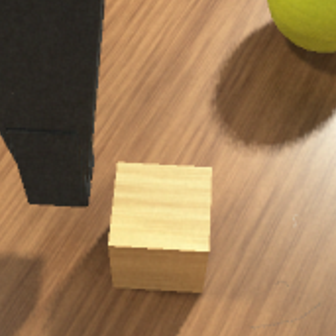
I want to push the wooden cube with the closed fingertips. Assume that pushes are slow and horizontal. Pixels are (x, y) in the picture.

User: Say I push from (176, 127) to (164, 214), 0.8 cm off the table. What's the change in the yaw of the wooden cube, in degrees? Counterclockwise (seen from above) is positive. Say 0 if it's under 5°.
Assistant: 0
